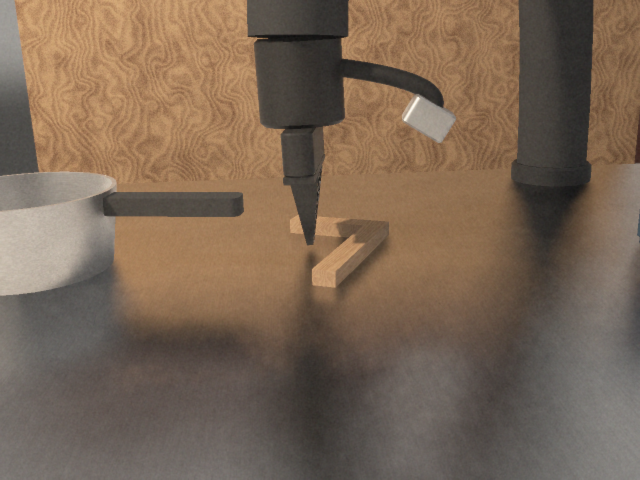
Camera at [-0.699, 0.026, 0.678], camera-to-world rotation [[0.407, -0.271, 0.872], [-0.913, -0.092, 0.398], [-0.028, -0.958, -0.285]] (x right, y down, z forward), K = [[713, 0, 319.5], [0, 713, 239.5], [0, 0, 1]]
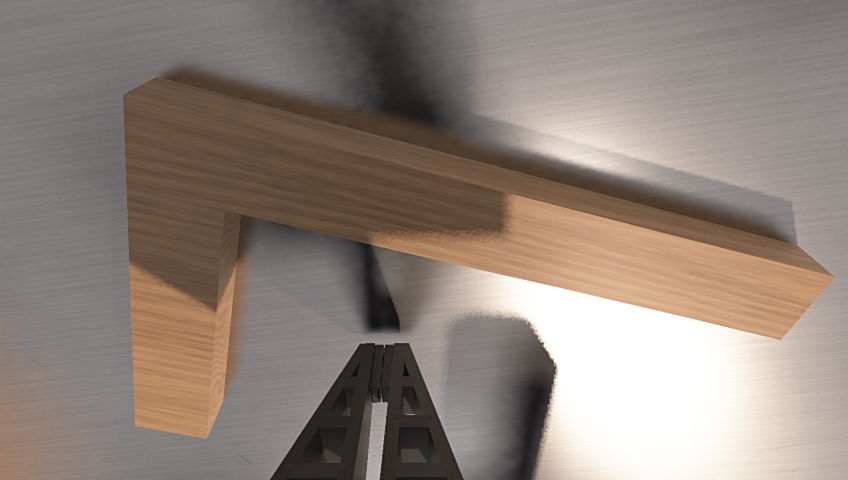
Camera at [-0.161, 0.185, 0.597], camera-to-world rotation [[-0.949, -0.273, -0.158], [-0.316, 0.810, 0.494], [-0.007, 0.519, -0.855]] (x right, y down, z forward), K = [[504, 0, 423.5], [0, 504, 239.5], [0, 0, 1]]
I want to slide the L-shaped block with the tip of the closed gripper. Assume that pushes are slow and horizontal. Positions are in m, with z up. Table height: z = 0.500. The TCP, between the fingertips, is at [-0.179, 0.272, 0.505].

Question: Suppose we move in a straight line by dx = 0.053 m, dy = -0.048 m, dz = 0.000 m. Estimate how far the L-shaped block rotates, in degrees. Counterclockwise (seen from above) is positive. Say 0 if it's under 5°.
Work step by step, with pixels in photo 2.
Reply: The push goes from [385, 350] to [183, 100].
In photo 2, it goes mostly up.
The center of mass is at [382, 254].
The push's line passes left of the center of mass.
Pushing up, left of the center of mass, turns it clockwise.
Answer: -14
